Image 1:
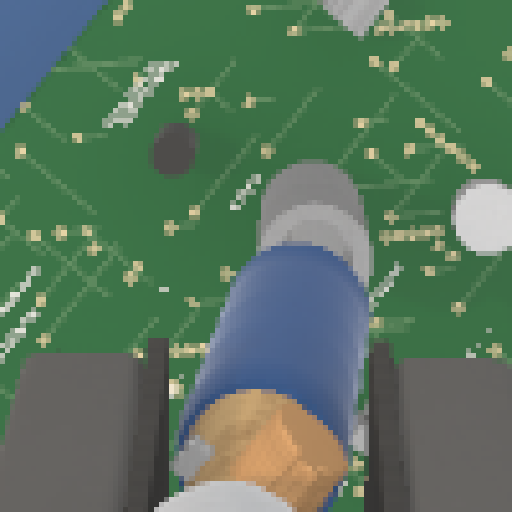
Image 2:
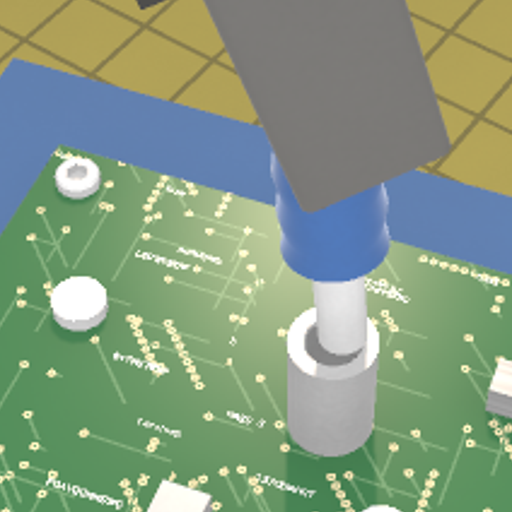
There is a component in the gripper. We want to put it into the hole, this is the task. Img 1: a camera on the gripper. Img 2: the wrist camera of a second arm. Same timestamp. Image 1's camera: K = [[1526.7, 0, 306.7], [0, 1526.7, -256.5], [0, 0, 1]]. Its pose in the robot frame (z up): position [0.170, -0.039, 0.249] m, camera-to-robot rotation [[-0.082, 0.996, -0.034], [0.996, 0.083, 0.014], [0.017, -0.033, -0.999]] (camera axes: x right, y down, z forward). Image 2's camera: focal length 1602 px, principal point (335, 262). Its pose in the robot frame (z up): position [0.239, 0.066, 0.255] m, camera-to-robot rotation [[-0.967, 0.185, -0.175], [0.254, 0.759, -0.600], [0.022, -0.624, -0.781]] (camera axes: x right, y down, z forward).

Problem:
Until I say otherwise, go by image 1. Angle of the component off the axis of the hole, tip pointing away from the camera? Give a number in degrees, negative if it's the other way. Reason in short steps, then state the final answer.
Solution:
Tip at (315, 249)
30 mm back along its center line: (275, 401)
If it were straight, that would be at (324, 380)
The difference has a component of 17.6 px away from the camera
At about 14.87 px/mm, that's 17.6 / 14.87 = 1.2 mm
Its rear end leans asin(1.2 / 30) = 2° that way, so its tip points towards the camera
Answer: -2
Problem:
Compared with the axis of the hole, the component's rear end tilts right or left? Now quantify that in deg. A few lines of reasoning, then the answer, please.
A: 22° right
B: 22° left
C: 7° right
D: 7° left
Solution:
Tip at (315, 249)
30 mm back along its center line: (275, 401)
If it were straight, that would be at (324, 380)
The difference has a component of 51.2 px left
At about 14.69 px/mm, that's 51.2 / 14.69 = 3.5 mm
Its rear end leans asin(3.5 / 30) = 7° that way, so its tip points right
Answer: D
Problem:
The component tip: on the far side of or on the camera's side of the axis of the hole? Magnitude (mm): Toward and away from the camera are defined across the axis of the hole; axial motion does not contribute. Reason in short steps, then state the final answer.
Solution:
Image 1: tip at (315, 249), hole at (314, 261)
Image 2: tip at (343, 336), hole at (333, 341)
Let g be the gap along the axis, d the offset away from image 1's camera, and s the offset to the right in image 1
s ≈ 0.1 mm
In image 1 it looks -1.0 mm out along the axis: 0.29 g + 0.96 d = -1.0
In image 2 it looks 0.6 mm out along the axis: 0.58 g - 0.34 d - 0.73 s = 0.6
Solving: g = 0.5 mm, d = -1.2 mm
Answer: 1.2 mm to the camera's side
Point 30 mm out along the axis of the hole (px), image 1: (324, 395)
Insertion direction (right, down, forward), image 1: [-0.02, 0.03, 1.00]
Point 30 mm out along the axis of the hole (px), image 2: (339, 156)
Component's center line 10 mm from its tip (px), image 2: (337, 273)
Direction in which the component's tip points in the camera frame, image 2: [0.06, 0.69, 0.72]
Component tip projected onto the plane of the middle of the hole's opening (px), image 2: (343, 339)
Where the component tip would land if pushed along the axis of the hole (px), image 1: (315, 247)
